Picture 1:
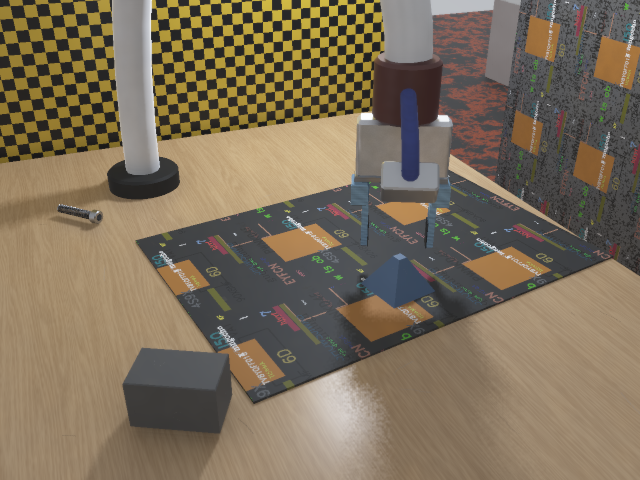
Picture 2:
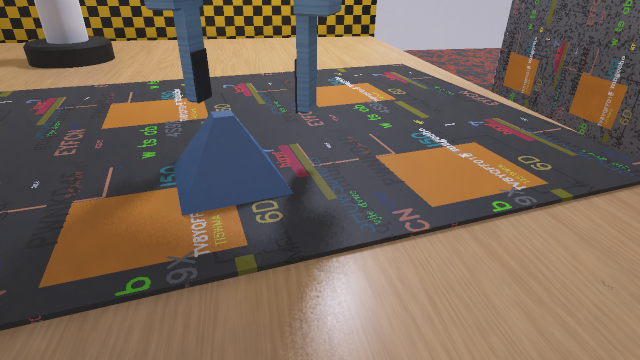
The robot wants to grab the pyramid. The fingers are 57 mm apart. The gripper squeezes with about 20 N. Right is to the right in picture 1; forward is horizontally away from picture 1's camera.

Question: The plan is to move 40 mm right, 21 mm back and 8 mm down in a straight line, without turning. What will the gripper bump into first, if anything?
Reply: The pyramid
